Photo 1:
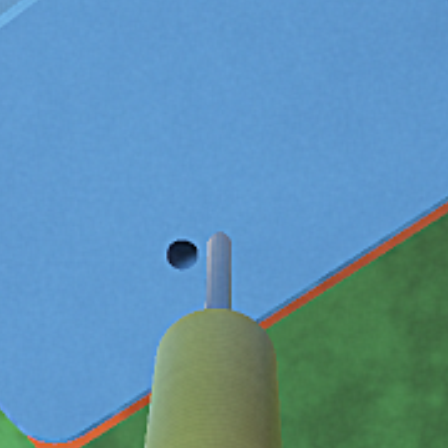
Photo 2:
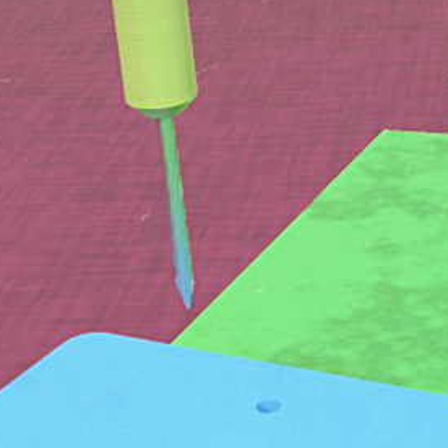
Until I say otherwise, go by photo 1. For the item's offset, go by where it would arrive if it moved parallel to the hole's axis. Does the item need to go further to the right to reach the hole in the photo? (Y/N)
N
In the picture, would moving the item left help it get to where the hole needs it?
Yes
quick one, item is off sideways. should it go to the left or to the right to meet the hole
to the left
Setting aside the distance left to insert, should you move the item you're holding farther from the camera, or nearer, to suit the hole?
Farther
